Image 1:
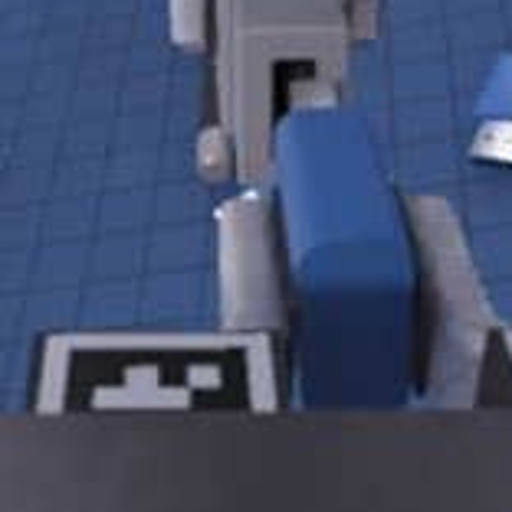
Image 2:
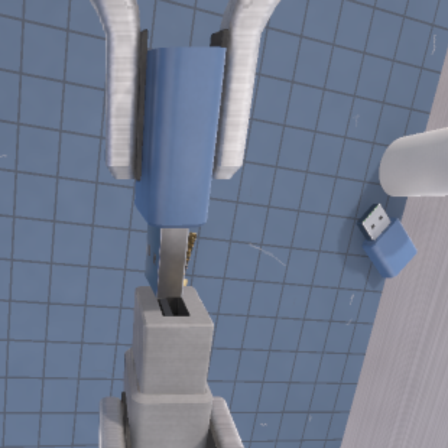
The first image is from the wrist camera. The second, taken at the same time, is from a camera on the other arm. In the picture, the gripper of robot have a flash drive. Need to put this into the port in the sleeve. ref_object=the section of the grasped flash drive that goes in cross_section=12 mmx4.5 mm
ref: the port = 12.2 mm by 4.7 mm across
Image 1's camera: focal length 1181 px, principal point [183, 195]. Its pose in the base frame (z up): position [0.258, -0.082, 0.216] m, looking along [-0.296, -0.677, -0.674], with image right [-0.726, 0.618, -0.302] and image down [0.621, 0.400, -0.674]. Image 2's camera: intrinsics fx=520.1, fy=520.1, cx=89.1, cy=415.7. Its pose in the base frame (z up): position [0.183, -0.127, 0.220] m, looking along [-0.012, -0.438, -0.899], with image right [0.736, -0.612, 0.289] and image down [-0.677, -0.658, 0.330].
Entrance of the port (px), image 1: [292, 111]
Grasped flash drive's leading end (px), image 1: [311, 130]
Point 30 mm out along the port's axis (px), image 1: [324, 276]
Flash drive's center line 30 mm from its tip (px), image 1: [348, 303]
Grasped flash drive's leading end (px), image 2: [162, 286]
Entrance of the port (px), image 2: [171, 303]
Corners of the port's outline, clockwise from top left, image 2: [154, 291], [179, 291], [190, 316], [162, 316]
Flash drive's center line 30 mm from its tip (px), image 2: [177, 85]
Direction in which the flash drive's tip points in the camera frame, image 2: [0.00, 0.84, 0.54]
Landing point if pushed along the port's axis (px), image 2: [161, 301]
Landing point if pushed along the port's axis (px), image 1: [308, 117]
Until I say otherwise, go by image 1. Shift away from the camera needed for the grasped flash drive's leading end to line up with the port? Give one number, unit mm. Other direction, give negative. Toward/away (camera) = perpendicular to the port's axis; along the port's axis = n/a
-1.2
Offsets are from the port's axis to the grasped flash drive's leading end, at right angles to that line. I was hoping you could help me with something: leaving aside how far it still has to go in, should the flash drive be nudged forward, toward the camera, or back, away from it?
forward
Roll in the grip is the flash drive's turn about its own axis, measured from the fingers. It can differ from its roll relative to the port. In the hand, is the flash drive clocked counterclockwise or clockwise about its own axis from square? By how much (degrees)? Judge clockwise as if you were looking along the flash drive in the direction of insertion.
Counterclockwise, 5°
